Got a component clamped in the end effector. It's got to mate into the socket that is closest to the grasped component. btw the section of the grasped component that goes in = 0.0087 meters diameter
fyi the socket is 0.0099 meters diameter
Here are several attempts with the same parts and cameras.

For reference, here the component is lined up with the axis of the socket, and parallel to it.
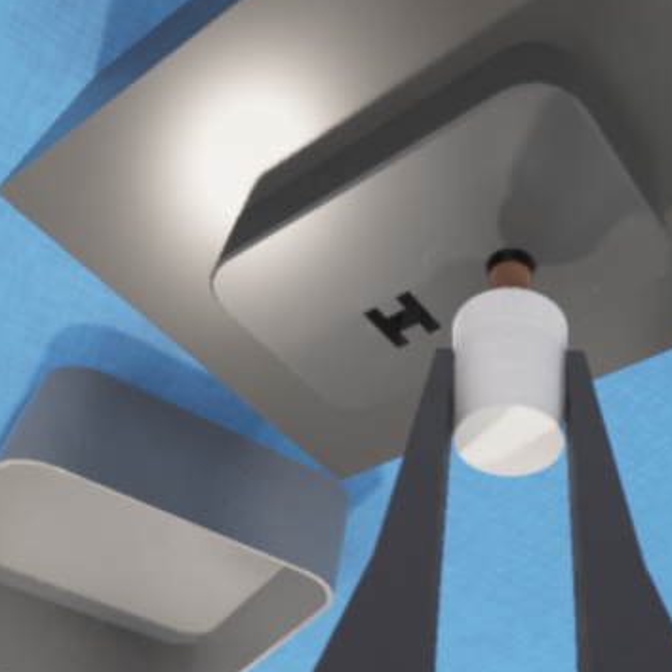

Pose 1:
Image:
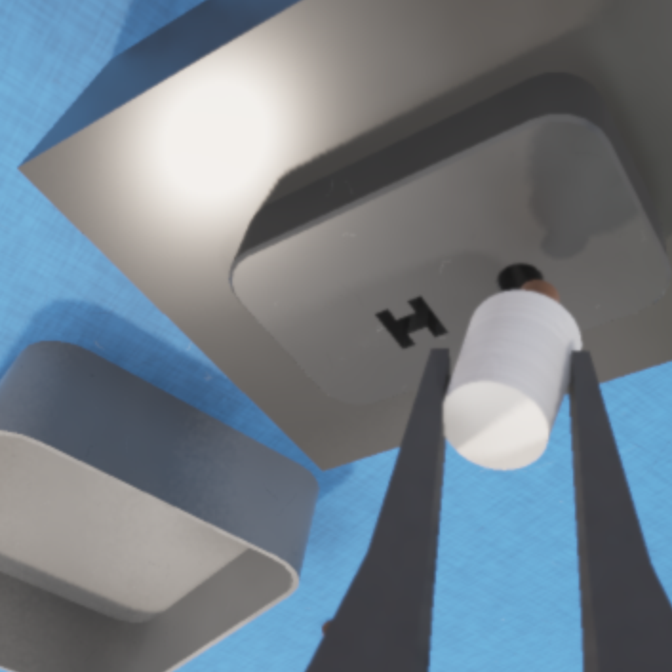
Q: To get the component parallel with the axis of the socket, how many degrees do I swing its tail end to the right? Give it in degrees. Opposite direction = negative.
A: 10.9

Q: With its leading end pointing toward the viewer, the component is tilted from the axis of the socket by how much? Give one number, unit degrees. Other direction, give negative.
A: -10.8
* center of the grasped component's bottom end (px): (539, 297)
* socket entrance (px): (520, 282)

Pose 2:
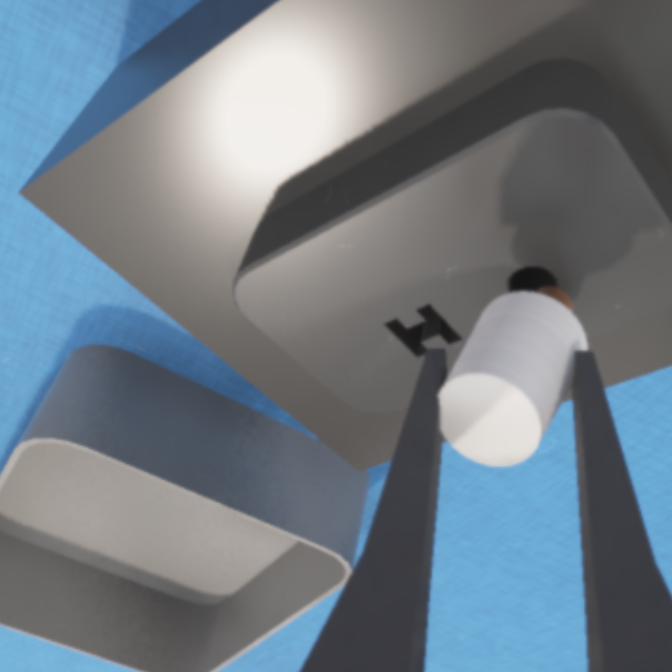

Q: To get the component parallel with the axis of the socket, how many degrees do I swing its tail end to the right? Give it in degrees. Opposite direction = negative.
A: 14.3

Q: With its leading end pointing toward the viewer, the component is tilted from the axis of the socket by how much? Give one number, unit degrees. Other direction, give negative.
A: -16.7
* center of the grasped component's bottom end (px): (552, 304)
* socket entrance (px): (532, 285)

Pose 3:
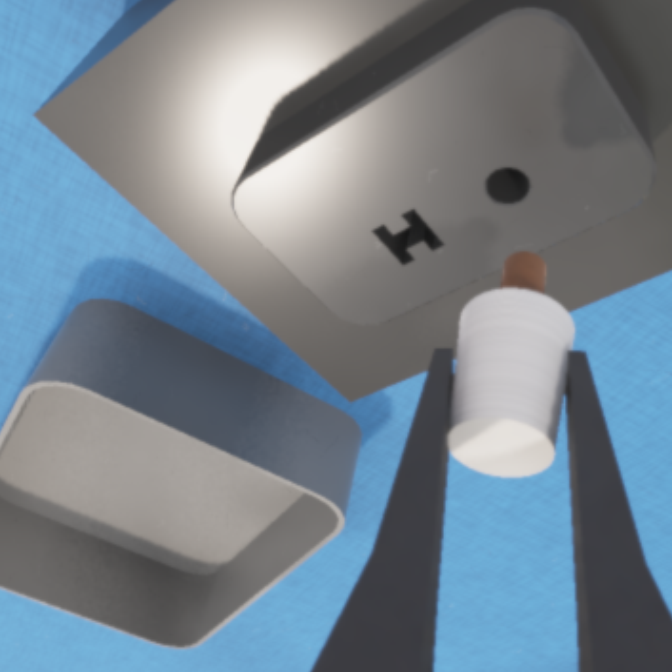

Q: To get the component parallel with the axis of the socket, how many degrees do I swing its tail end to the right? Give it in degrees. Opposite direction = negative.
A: 4.0

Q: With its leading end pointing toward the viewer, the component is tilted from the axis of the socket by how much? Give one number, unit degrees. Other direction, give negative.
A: 5.2
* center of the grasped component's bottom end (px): (525, 265)
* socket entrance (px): (507, 187)

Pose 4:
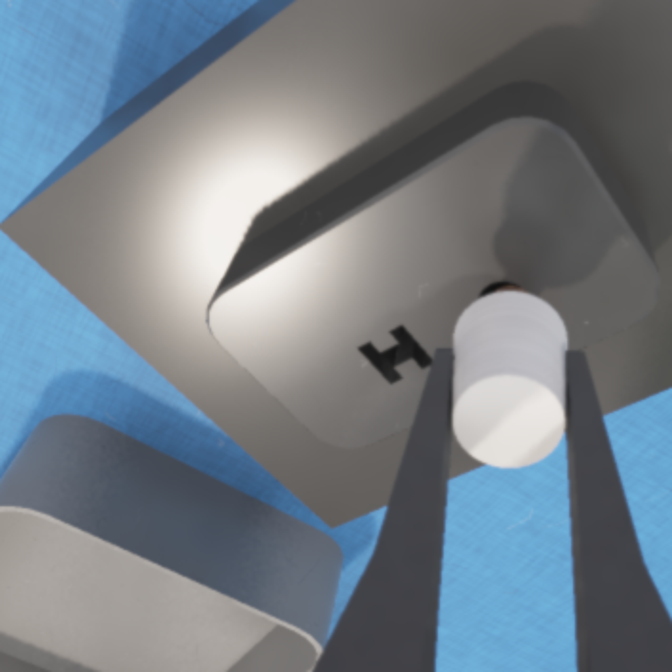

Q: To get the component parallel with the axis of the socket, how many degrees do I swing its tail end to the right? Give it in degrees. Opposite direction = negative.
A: 0.4

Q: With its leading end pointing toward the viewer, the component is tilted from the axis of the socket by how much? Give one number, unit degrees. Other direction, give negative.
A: -9.4
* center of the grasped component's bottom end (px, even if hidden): (510, 303)
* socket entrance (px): (502, 301)

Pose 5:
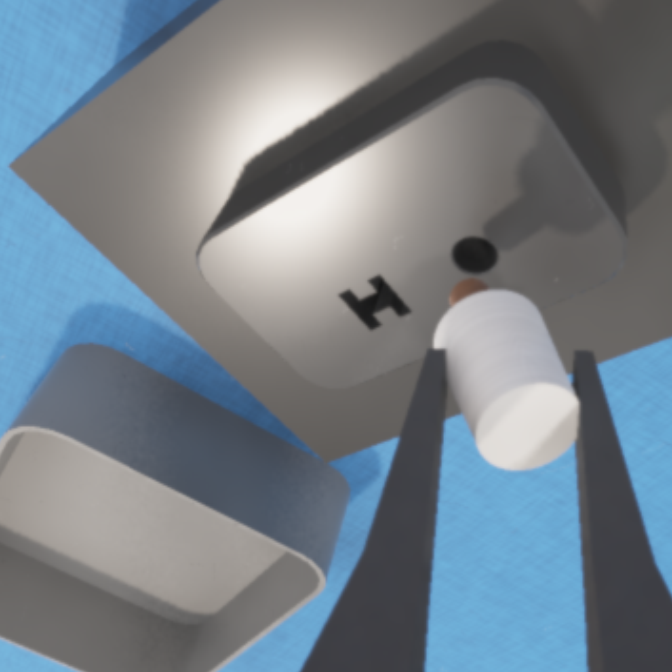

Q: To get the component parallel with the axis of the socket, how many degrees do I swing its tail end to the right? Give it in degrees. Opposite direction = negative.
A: -18.5

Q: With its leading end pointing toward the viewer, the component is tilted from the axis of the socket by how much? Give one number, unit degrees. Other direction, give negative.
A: -11.5
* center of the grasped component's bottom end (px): (469, 295)
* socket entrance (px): (474, 256)

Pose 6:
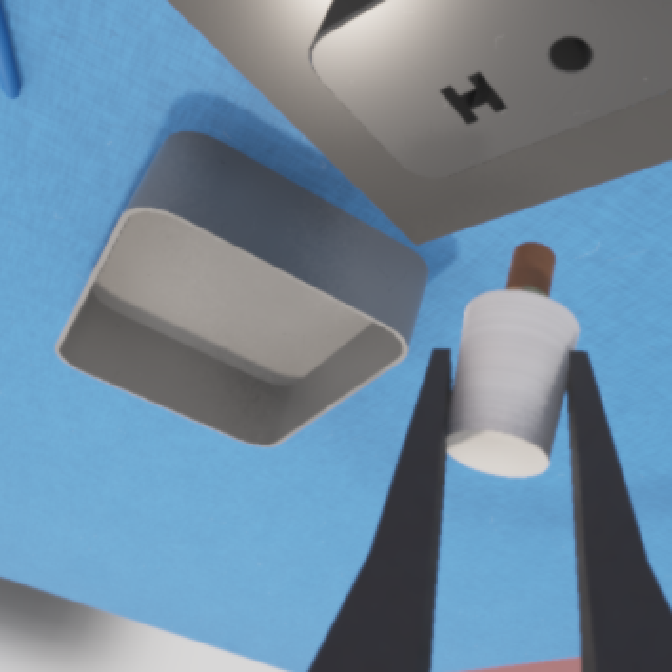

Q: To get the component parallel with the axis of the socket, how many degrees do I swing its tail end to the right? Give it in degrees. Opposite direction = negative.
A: 0.5

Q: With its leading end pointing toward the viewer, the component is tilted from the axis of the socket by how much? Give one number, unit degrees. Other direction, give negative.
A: 1.8
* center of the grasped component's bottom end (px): (534, 254)
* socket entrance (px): (570, 55)
